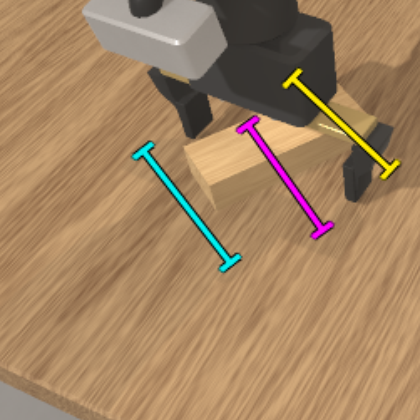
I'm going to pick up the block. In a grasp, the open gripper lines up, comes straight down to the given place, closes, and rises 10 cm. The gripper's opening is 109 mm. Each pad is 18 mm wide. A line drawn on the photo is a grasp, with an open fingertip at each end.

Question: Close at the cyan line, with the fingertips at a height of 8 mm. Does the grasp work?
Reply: No
